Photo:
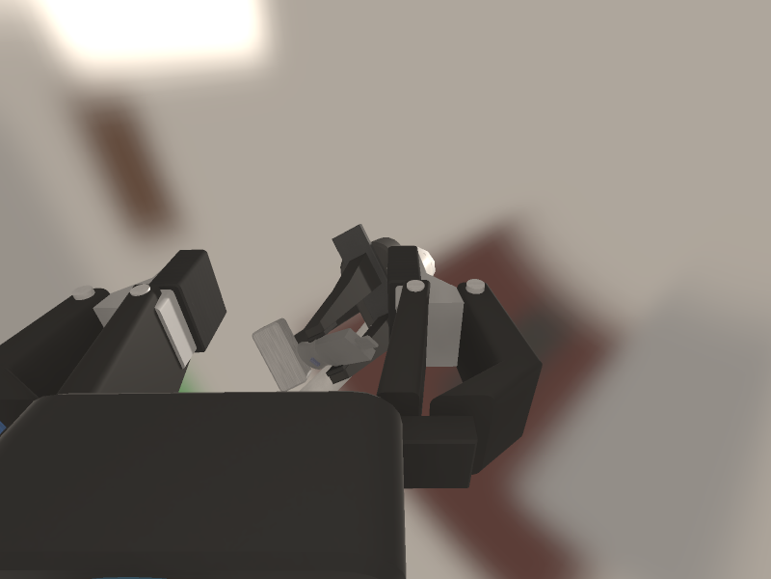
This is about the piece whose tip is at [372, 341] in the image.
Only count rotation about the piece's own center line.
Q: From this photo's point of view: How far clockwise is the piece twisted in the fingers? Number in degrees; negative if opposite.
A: -24
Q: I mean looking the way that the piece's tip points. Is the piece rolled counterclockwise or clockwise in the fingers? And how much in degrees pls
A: 24° clockwise
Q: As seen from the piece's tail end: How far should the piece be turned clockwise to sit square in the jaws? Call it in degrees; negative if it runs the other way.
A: -24
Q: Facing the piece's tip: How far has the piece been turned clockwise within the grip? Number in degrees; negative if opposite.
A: -24
